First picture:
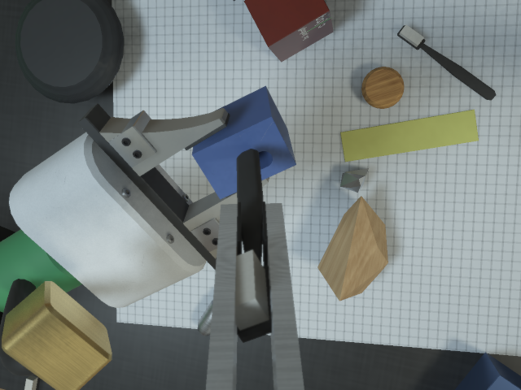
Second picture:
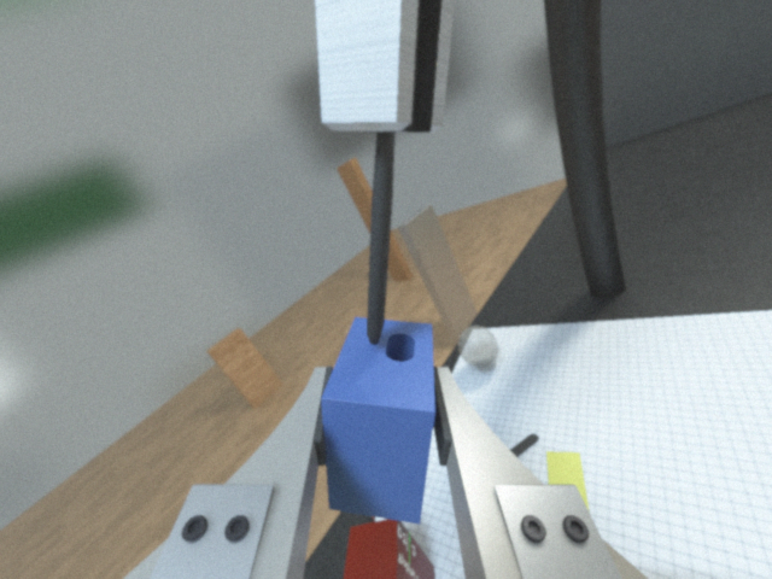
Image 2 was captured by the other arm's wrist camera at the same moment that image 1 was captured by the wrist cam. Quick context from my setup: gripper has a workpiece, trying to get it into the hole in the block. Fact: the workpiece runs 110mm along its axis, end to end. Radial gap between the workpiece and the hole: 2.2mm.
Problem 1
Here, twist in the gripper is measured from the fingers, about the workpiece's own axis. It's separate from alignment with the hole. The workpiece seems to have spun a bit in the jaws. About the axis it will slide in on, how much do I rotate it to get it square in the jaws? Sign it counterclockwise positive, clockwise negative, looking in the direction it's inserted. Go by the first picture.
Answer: -24°
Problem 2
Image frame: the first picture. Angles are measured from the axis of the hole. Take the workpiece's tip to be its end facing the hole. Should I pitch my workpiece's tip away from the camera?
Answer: Yes.
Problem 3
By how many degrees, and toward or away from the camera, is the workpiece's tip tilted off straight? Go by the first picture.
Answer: 2 degrees, toward the camera.
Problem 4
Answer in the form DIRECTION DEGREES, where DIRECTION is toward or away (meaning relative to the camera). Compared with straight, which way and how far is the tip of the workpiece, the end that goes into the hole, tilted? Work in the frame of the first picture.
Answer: toward 2
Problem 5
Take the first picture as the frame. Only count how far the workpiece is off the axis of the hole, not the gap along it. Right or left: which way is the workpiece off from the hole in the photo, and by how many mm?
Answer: Left, 4.3 mm
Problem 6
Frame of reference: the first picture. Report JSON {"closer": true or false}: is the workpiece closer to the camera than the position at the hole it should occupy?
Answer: {"closer": true}
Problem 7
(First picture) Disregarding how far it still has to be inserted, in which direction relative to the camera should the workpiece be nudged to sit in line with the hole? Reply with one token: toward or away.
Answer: away
